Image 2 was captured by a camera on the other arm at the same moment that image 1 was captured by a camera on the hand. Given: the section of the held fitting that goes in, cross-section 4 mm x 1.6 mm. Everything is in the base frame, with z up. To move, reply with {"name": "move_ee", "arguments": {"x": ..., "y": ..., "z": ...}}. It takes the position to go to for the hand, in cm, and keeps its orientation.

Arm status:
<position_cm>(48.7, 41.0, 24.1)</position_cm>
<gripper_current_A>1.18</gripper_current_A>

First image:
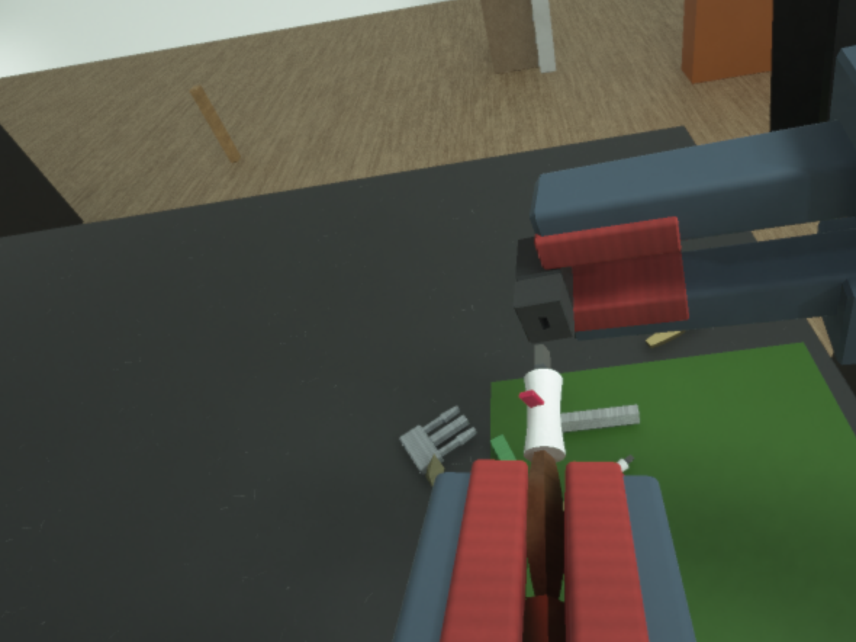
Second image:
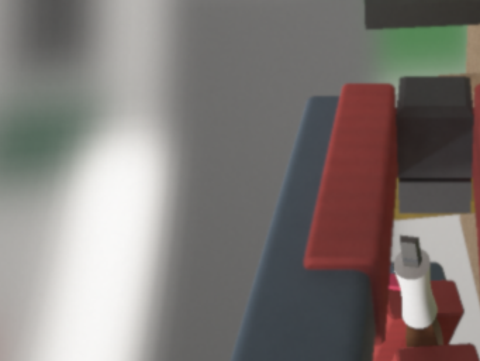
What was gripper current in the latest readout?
1.18 A
